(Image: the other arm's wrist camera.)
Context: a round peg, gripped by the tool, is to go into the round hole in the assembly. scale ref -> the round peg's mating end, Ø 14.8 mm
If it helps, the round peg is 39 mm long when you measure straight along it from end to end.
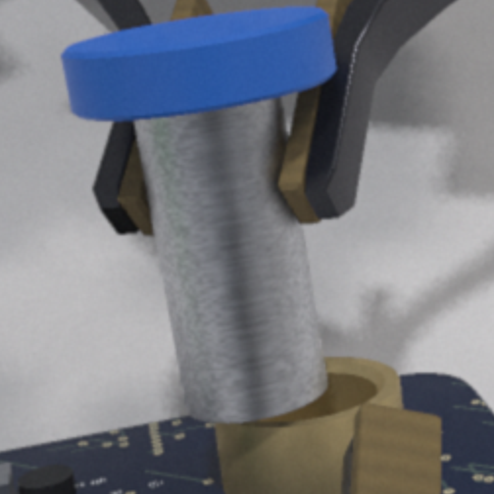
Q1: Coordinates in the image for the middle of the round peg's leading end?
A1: (257, 394)
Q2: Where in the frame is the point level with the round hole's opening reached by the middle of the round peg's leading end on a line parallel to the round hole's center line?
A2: (259, 410)
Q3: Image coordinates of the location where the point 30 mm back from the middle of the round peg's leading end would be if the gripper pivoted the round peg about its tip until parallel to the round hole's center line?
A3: (218, 111)
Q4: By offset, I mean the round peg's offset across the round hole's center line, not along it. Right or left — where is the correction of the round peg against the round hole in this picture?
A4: Right
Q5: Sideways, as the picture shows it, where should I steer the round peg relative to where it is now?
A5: Further right
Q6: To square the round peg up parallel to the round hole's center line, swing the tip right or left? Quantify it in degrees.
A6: left, 2 degrees
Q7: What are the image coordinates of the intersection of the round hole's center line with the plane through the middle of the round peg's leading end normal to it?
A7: (303, 374)
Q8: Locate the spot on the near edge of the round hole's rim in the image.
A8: (310, 415)
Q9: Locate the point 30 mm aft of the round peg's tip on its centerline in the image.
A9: (209, 112)
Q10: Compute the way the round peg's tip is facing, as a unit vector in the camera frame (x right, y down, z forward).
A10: [0.14, 0.97, 0.18]
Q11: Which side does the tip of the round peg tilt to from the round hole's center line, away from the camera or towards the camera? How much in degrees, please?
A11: towards, 1 degree
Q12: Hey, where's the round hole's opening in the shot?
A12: (306, 390)
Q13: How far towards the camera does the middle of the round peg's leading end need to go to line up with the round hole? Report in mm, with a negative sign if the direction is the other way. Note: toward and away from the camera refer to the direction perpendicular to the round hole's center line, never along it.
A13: -4.0
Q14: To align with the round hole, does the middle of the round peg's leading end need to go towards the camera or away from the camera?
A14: away
